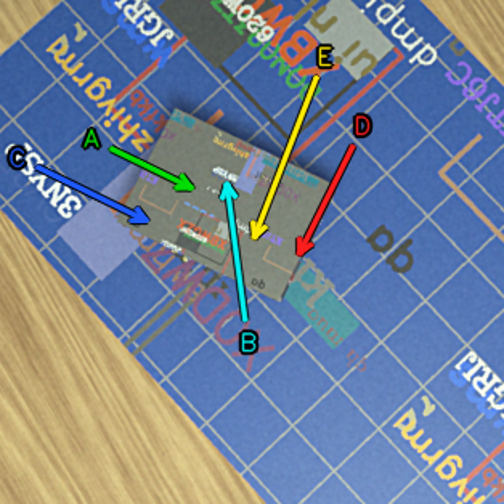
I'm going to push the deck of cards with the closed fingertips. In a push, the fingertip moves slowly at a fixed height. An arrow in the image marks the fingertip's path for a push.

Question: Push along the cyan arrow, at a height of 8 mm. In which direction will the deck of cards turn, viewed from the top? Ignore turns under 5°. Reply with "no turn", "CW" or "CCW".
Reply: CCW
